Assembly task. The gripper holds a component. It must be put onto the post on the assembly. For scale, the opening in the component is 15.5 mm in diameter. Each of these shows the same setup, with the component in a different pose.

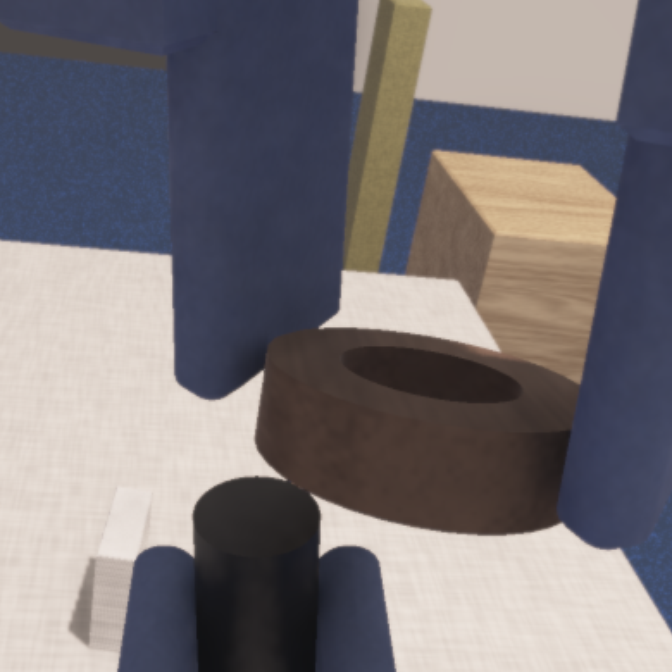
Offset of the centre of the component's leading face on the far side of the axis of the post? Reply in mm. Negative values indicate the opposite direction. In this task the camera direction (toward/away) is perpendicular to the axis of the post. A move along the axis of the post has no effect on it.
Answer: -0.9
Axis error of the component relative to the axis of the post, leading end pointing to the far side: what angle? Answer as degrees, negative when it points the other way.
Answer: -15
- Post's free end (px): (256, 514)
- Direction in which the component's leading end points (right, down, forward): [-0.14, 0.97, 0.22]

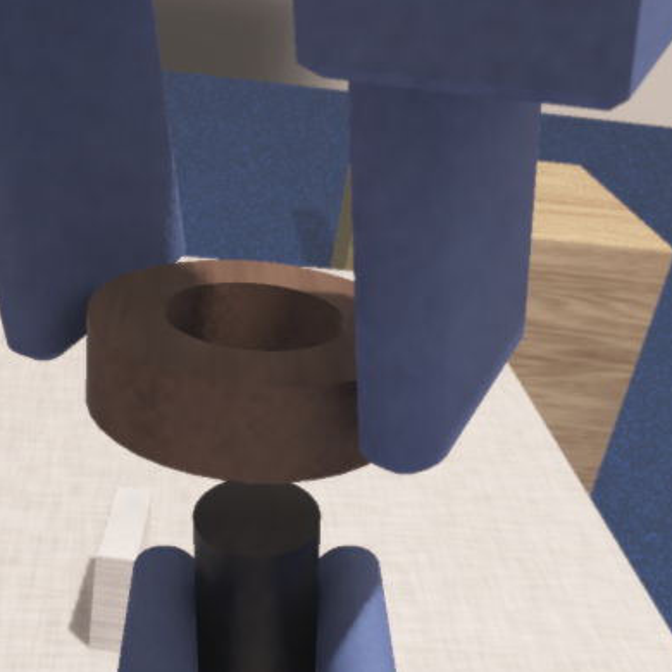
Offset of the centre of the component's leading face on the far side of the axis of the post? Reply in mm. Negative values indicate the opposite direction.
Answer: 1.2
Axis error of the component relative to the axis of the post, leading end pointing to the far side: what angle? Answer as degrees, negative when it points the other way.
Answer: -5
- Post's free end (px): (256, 514)
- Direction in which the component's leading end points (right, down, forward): [-0.08, 0.93, 0.36]

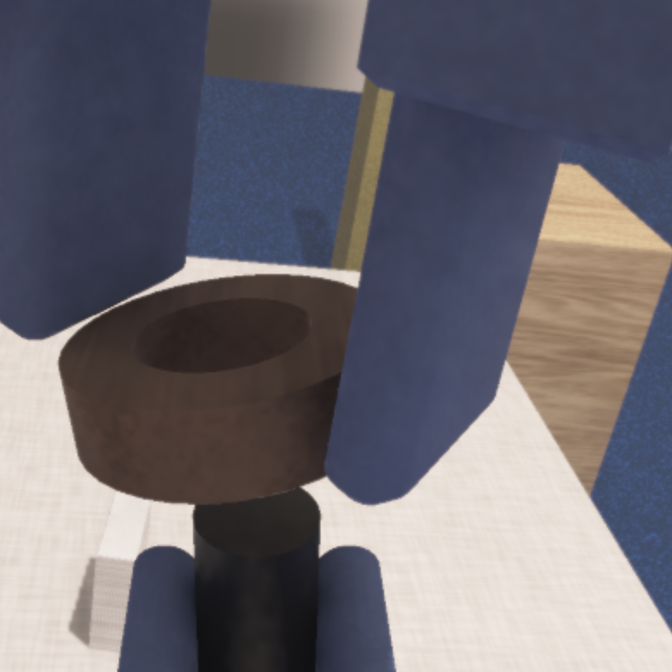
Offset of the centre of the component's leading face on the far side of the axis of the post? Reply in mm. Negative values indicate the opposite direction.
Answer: 1.2
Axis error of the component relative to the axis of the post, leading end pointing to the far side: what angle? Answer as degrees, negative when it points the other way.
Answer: -5
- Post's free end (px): (256, 514)
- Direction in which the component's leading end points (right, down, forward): [0.13, 0.92, 0.37]
